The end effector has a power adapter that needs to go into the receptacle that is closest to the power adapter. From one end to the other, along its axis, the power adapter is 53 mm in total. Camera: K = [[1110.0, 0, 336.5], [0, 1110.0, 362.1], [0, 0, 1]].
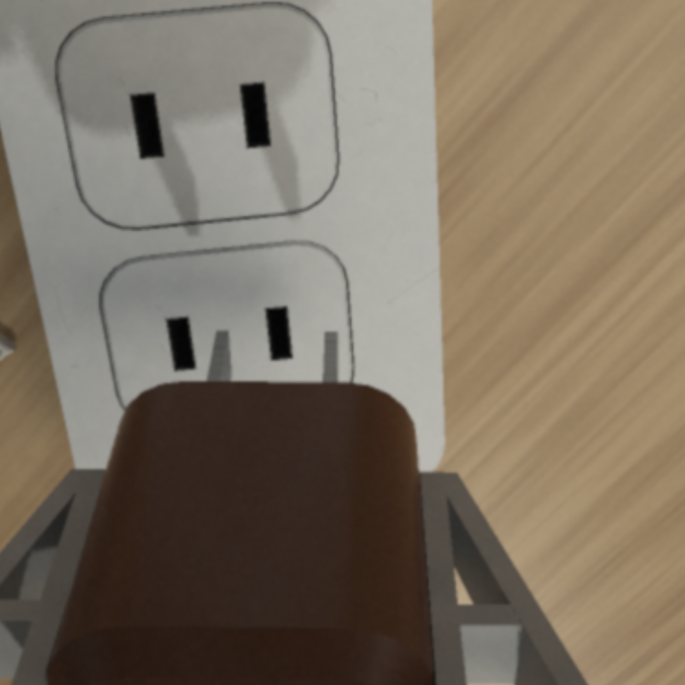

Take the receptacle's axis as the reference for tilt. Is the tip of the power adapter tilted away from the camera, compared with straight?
No
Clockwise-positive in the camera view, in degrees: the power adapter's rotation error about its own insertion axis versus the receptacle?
4°
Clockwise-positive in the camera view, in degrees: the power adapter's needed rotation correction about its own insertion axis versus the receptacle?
-4°
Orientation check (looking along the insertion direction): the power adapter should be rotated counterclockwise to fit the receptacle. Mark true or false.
True
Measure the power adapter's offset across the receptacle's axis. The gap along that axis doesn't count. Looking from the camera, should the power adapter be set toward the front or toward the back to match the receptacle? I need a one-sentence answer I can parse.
It should be set toward the back.
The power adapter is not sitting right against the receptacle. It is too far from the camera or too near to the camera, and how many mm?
Too near to the camera, by 4.0 mm.
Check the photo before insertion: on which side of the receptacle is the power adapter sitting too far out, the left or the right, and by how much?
The right, 5.8 mm
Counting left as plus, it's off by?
-5.8 mm
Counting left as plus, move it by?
5.8 mm
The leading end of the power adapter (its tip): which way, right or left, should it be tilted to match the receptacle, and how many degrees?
Left, 6°
